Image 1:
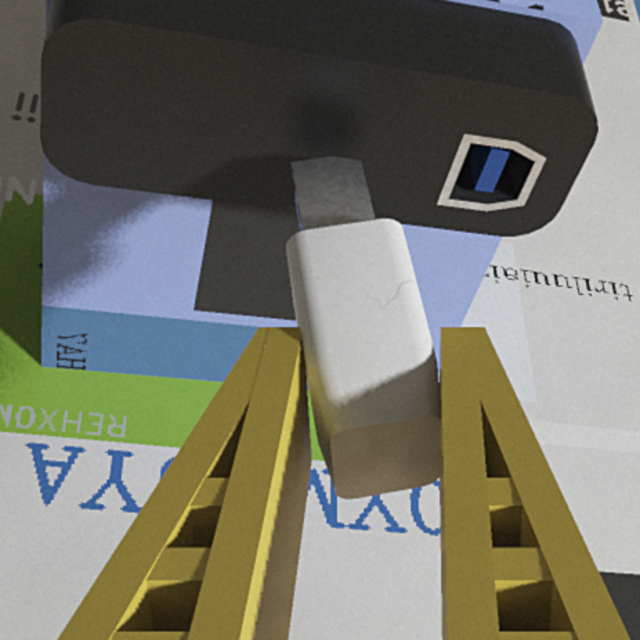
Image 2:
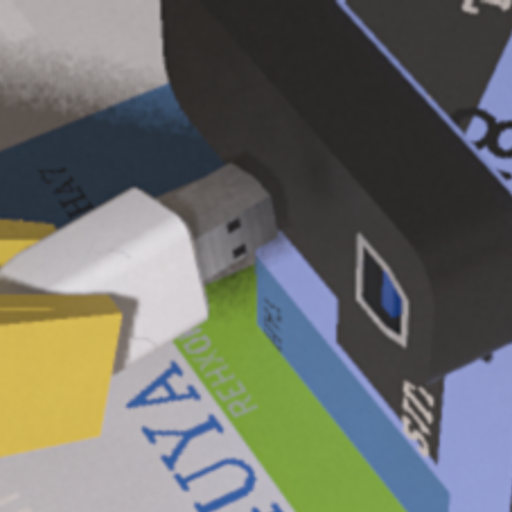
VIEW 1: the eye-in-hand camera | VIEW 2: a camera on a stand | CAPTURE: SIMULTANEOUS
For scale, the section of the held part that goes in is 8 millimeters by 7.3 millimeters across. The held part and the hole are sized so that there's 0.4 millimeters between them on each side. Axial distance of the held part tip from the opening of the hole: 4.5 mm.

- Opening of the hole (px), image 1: (492, 176)
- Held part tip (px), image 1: (327, 182)
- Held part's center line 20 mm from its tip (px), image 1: (359, 331)
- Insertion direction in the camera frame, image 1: [-0.09, -0.79, 0.60]
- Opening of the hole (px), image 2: (382, 295)
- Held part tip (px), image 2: (257, 202)
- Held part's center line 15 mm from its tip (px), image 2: (151, 264)
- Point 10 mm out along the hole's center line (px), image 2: (305, 331)
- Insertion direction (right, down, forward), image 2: [0.85, -0.44, 0.30]
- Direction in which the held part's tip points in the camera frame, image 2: [0.78, -0.52, 0.35]
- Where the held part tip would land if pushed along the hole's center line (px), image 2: (290, 187)
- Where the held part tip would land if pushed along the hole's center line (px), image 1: (326, 153)

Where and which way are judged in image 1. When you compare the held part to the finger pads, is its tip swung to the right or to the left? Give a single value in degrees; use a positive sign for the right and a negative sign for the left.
-12

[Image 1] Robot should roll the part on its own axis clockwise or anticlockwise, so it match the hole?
clockwise

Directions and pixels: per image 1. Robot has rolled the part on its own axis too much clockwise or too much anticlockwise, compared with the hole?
anticlockwise

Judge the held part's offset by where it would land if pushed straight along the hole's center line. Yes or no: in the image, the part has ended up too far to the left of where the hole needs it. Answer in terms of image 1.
Yes

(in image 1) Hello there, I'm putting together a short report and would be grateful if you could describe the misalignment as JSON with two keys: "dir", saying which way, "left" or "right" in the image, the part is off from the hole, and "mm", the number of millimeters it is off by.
{"dir": "left", "mm": 18}

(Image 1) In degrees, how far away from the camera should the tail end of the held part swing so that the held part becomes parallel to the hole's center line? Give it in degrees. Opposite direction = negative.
-2

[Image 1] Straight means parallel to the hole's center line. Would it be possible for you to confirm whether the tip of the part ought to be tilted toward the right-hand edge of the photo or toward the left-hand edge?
It ought to be tilted toward the right-hand edge.

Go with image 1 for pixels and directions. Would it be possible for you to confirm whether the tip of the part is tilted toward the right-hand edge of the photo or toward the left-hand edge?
It is tilted toward the left-hand edge.

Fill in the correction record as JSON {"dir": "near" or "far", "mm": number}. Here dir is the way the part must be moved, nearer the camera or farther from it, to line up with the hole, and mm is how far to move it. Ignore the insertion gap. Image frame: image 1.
{"dir": "far", "mm": 6}
